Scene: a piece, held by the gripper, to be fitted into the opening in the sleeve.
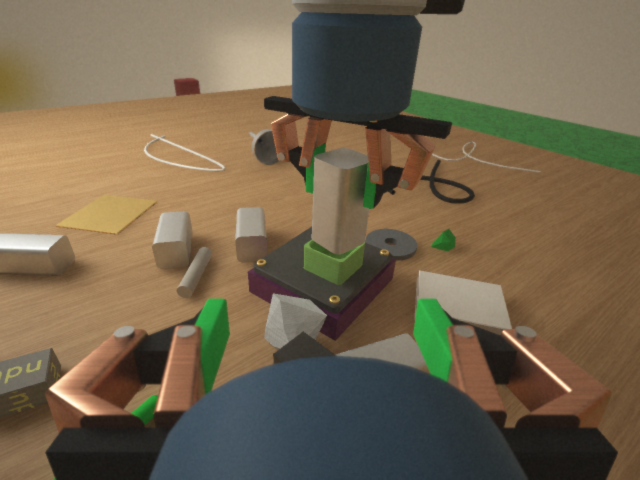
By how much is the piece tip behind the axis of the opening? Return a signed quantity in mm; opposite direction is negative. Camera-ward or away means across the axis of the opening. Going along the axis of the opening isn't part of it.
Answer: -26.6
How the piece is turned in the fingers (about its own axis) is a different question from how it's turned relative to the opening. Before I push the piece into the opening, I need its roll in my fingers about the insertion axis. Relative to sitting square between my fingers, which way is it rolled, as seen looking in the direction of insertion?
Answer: Clockwise
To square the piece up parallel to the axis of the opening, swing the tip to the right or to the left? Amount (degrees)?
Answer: 0 degrees
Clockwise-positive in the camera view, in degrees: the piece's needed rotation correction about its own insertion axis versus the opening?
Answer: -12°
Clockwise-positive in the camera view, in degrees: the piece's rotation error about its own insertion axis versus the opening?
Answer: 12°
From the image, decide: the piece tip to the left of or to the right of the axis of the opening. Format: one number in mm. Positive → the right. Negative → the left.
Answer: 1.9
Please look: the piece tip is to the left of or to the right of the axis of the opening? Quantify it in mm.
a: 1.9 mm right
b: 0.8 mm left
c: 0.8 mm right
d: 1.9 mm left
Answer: a
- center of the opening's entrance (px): (334, 244)
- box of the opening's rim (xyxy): [307, 229, 362, 260]
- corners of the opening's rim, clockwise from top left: (307, 245), (329, 229), (362, 242), (340, 260)
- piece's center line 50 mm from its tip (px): (344, 161)
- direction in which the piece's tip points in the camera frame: [-0.02, 0.84, 0.54]
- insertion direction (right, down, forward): [-0.02, 0.84, 0.54]
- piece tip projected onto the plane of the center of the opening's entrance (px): (336, 266)
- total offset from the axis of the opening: 26.6 mm
